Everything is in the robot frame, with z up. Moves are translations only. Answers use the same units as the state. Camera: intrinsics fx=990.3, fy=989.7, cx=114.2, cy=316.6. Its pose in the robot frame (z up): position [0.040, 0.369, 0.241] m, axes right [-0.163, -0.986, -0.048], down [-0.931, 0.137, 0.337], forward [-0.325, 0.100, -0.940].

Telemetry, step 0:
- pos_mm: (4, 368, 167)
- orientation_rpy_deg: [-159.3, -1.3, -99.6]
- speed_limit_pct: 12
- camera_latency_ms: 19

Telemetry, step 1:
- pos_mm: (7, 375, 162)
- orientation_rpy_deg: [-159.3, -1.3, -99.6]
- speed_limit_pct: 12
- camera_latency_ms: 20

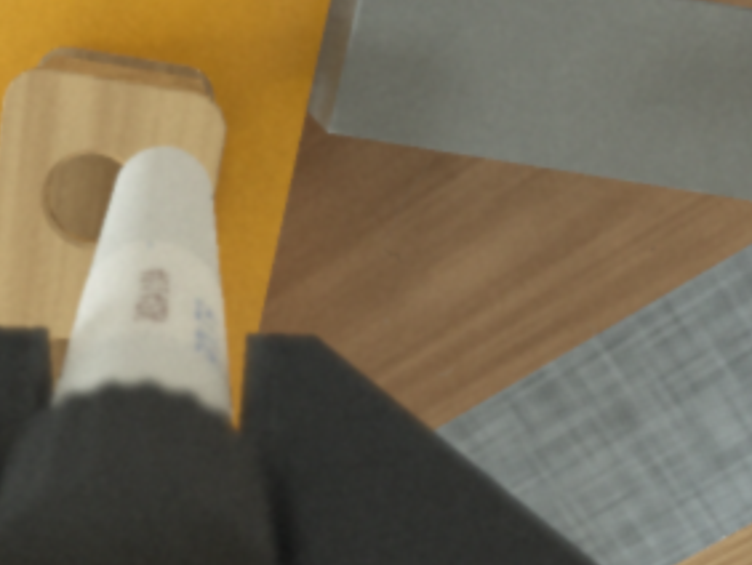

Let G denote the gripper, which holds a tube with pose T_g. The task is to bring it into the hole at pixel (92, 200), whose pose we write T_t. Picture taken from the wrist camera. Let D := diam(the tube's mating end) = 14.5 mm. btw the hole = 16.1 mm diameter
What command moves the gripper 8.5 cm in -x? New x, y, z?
(-78, 375, 162)

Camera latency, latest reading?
20 ms

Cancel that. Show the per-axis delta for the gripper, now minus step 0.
(3, 7, -5)

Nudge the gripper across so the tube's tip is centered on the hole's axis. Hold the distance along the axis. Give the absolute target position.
(3, 388, 162)
